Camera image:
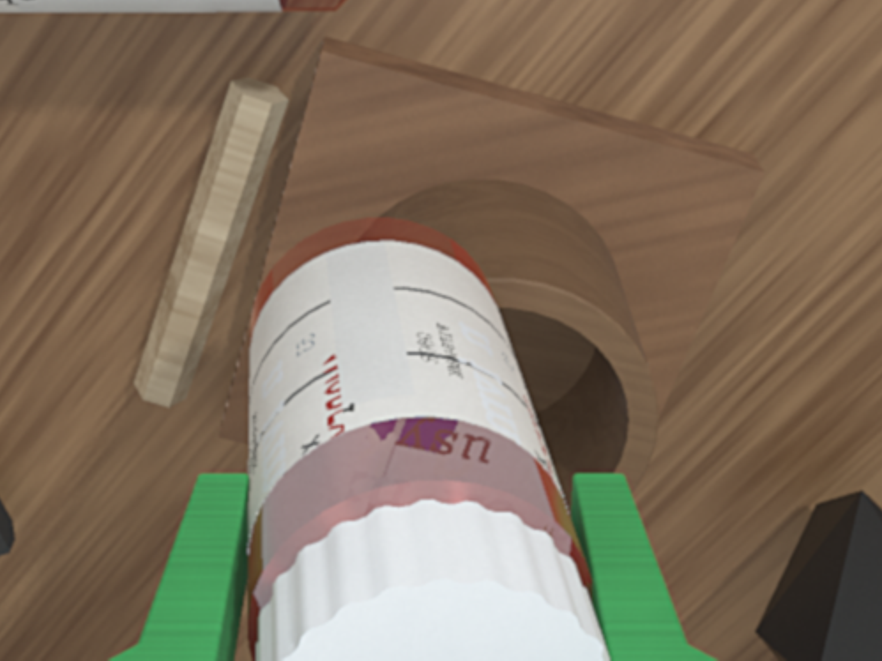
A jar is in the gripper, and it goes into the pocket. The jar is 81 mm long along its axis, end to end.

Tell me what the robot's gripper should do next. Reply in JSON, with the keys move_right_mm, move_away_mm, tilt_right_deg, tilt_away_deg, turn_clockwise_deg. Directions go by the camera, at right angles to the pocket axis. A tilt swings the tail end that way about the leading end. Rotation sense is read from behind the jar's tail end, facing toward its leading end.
{"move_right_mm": 17.7, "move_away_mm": 20.8, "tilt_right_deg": -6, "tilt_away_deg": 0, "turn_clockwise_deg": 0}
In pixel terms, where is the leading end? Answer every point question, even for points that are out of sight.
(373, 323)
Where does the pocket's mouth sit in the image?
(491, 428)
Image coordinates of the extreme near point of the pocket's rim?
(489, 307)
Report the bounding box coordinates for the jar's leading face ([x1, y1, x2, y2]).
[264, 225, 480, 415]
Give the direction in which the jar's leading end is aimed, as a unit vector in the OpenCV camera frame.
[-0.10, -0.42, 0.90]
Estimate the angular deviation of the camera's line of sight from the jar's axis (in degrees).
29
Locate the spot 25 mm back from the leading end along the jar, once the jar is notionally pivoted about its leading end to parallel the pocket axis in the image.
(369, 412)
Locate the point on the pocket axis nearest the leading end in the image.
(491, 434)
